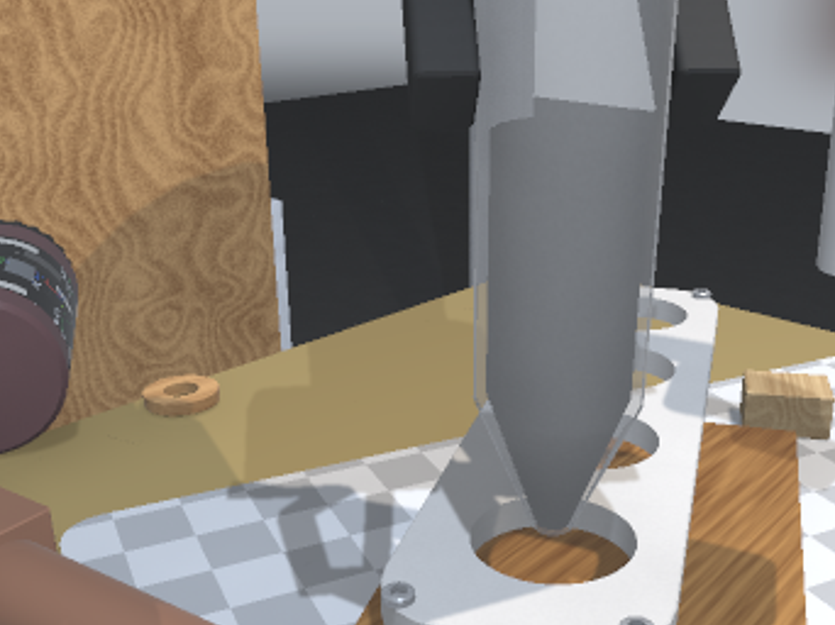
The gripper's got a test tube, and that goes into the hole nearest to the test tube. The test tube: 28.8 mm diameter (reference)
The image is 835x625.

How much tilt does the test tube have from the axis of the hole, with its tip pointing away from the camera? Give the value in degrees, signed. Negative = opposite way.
+3
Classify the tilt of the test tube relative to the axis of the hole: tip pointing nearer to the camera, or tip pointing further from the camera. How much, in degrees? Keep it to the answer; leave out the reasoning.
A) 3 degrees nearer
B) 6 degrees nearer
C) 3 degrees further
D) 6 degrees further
C
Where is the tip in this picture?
(551,524)
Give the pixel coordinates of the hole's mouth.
(552,537)
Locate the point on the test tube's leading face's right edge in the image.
(572,525)
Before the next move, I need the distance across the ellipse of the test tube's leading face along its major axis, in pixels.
40
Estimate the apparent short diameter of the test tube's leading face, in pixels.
22
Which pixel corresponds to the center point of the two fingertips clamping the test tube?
(573,101)
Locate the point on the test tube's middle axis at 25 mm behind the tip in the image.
(557,399)
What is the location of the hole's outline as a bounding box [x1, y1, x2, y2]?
[470, 496, 637, 584]
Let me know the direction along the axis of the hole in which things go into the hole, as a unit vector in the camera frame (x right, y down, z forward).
[-0.01, 0.93, 0.37]
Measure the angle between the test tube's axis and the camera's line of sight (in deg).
56
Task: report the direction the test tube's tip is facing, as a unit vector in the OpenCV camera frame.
[-0.02, 0.91, 0.42]
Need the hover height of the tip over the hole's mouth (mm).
2
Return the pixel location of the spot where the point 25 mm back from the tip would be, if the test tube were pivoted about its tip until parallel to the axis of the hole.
(555,396)
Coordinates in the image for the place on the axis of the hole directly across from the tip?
(553,525)
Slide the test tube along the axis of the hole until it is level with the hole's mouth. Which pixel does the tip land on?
(551,536)
